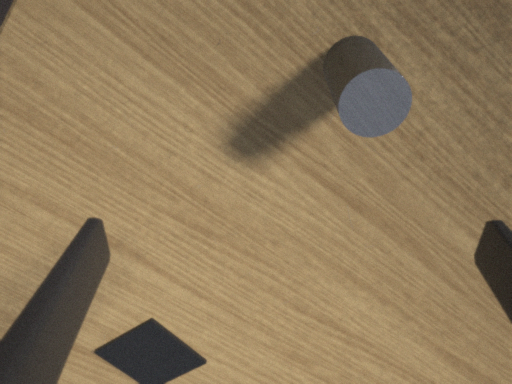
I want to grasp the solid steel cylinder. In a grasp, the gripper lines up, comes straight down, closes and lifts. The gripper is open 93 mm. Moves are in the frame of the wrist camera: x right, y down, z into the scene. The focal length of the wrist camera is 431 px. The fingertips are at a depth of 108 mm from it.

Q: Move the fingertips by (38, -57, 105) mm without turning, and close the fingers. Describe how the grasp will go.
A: It's held firmly, and lifts cleanly.
